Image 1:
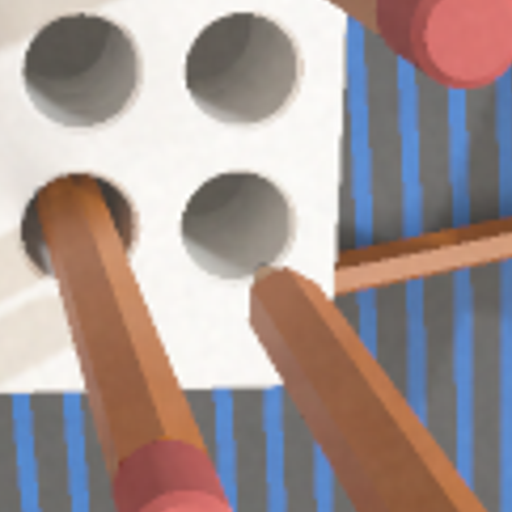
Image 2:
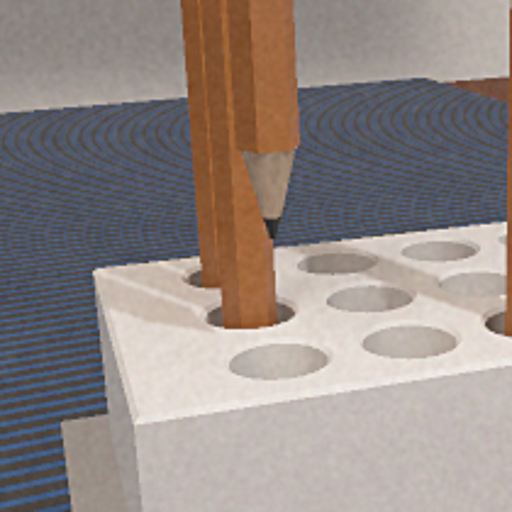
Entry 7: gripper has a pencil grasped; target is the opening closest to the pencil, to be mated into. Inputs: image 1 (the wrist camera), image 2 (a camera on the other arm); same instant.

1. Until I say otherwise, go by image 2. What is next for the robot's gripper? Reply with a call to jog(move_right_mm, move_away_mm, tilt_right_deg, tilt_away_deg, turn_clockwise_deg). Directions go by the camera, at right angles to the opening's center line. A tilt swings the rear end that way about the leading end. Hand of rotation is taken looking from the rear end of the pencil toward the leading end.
jog(-0.1, -0.7, 0, 0, 0)
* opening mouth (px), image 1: (236,227)
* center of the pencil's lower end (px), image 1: (259,268)
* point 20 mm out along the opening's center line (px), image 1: (264,269)
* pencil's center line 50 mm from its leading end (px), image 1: (354,411)
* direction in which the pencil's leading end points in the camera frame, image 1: [-0.01, -0.15, 0.99]
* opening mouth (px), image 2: (278,357)
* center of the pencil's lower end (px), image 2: (272,238)
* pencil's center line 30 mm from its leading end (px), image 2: (262,45)
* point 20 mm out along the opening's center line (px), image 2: (272,239)
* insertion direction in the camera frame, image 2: [0.01, 0.95, 0.32]
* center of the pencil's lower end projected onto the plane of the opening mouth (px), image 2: (279,355)
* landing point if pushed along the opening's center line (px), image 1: (232,225)
